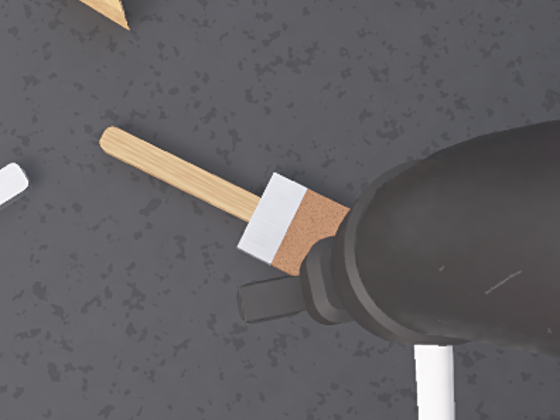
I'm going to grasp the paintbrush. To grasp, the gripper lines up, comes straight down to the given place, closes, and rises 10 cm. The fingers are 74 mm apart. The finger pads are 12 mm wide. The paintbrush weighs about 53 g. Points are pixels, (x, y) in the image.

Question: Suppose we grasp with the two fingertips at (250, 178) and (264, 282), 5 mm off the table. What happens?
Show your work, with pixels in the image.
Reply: Way in: clear.
The fingers overlap it by 8 mm from their tips.
Width at the pads: 52 mm
Once gripped, the pads press on it about 25° from head-on.
Weight: about 53 g
Center of mass: (255, 210), 9 mm horizontally from the middle of where it's gripped
The pads can hold that.
Answer: It's held firmly, and lifts cleanly.
